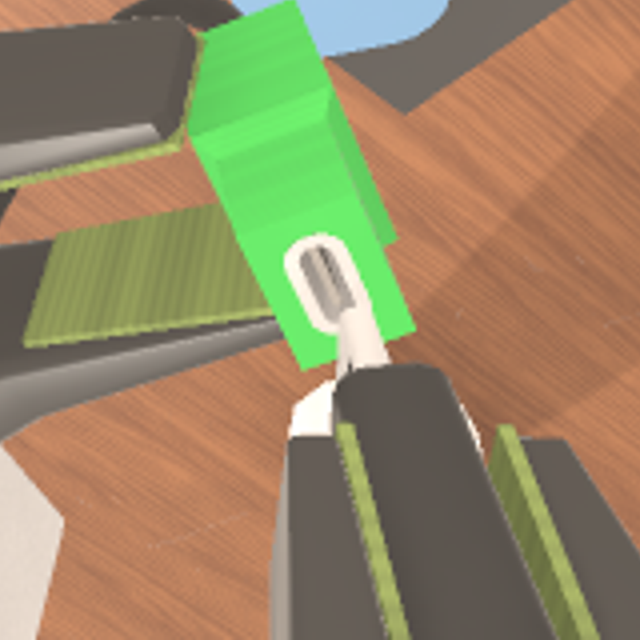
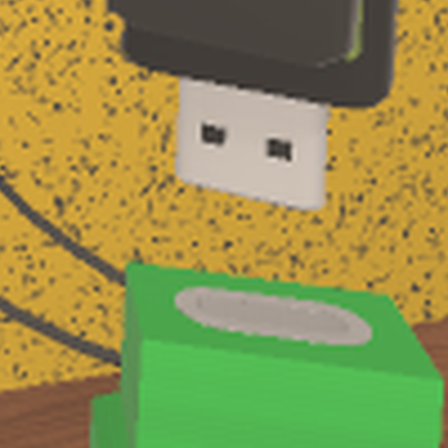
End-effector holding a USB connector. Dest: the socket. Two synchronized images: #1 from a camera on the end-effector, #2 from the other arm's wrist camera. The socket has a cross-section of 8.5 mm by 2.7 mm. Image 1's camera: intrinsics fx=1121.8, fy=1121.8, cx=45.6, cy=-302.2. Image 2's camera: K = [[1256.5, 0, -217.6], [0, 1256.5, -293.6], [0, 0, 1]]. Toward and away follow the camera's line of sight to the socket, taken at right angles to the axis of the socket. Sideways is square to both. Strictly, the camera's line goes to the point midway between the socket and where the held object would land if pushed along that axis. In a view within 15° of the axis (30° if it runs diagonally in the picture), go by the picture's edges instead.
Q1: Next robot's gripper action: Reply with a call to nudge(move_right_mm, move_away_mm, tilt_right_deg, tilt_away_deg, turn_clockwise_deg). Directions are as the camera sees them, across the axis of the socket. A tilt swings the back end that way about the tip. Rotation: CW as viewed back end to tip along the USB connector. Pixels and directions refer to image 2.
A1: nudge(1.7, -0.1, 0, 0, -20)
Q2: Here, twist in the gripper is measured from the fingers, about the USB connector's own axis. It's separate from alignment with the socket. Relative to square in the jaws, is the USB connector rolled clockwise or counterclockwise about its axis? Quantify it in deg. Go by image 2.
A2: Counterclockwise, 5°
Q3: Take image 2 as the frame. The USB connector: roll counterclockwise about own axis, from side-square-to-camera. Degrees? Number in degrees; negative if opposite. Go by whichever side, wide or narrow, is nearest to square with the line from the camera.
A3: -9
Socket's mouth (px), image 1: [328, 285]
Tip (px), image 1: [353, 347]
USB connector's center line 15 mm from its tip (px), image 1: [429, 569]
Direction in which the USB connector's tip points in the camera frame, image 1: [-0.04, -0.34, 0.94]
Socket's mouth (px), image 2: [271, 315]
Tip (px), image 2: [247, 191]
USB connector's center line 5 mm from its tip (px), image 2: [251, 107]
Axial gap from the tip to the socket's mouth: 6.9 mm
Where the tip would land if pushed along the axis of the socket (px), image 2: [240, 308]
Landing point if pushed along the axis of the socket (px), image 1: [326, 268]
